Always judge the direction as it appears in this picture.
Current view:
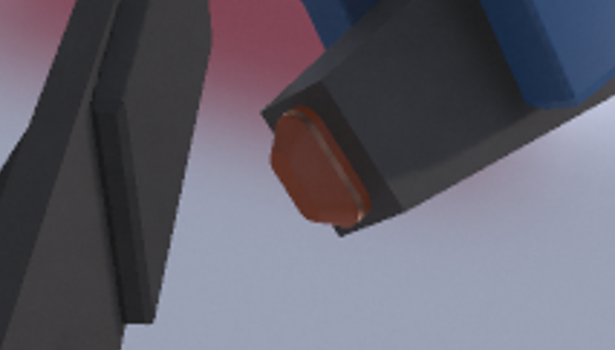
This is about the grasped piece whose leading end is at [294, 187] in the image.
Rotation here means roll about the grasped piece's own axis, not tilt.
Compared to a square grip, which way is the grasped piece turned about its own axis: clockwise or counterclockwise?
counterclockwise
